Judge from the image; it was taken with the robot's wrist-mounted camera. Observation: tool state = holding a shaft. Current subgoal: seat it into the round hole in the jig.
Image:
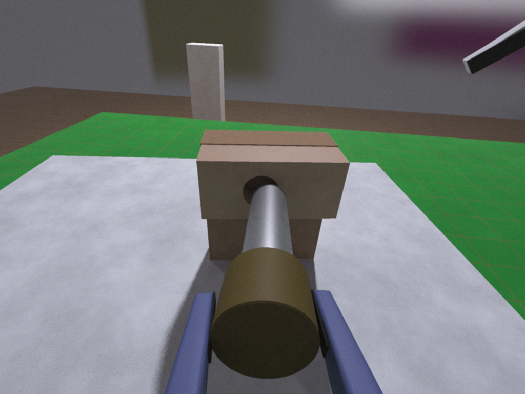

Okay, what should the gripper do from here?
Swing the shaft's tail end 5 degrees right and 11 degrees away from the camera, pivoting on its tip. Shift the shaft 4.9 mm left and 1.3 mm toward the camera. Then push it straight in.
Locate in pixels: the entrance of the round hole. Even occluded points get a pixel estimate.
(260, 191)
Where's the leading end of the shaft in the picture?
(269, 198)
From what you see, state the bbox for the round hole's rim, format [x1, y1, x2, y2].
[242, 175, 279, 206]
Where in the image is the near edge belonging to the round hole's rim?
(258, 176)
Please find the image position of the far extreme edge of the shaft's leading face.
(270, 211)
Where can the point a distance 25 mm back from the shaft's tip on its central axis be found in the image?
(268, 215)
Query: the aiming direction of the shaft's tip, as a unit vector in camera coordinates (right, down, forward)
[0.05, -0.39, 0.92]
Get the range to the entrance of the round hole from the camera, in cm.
18.7 cm
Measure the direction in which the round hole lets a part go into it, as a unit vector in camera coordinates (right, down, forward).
[-0.06, -0.54, 0.84]
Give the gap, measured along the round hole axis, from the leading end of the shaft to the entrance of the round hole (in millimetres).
8.2
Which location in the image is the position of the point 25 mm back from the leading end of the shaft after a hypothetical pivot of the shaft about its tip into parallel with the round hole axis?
(272, 221)
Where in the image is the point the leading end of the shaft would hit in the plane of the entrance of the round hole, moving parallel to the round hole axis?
(267, 192)
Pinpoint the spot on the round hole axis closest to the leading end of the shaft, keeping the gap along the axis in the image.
(261, 198)
